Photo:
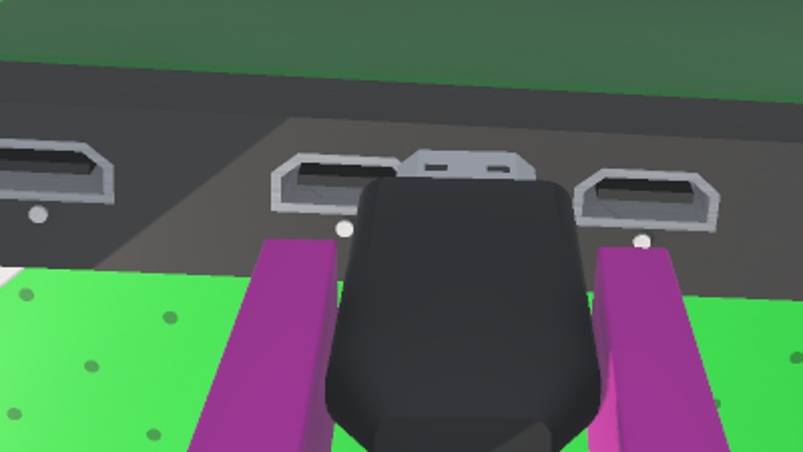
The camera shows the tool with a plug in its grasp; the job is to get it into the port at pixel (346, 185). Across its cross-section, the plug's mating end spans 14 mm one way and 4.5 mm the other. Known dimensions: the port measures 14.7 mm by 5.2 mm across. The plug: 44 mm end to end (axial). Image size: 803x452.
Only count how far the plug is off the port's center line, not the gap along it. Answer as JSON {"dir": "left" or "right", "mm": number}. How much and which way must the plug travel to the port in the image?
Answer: {"dir": "left", "mm": 12.6}
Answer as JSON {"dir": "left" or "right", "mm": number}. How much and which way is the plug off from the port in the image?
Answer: {"dir": "right", "mm": 12.6}
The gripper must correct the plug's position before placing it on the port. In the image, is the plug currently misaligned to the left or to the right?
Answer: To the right
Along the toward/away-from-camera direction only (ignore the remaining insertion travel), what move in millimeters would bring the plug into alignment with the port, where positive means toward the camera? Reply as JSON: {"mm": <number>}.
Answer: {"mm": -9.5}
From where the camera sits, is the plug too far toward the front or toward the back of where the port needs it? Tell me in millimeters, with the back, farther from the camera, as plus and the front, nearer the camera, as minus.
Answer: -9.5 mm
